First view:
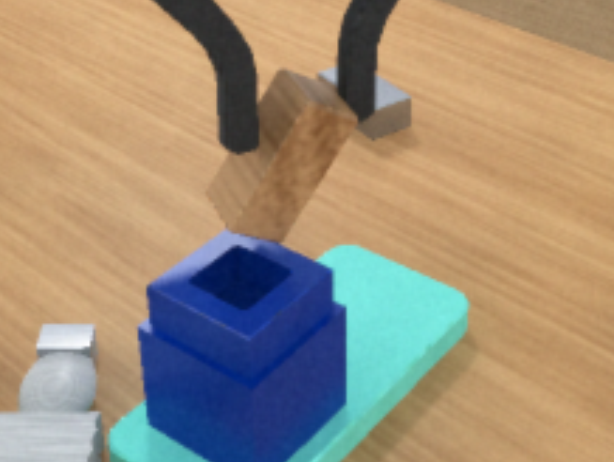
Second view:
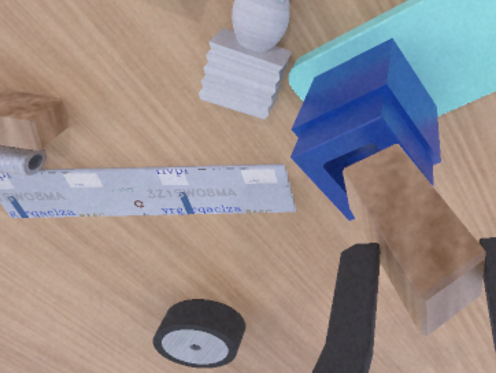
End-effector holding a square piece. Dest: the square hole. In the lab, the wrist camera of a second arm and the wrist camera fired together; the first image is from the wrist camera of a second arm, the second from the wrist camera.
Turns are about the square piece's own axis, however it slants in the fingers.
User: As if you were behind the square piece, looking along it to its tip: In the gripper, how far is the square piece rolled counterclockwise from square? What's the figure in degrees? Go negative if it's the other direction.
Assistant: -2
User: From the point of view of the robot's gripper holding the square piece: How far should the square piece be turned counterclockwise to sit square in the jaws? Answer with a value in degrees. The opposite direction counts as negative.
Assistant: 2
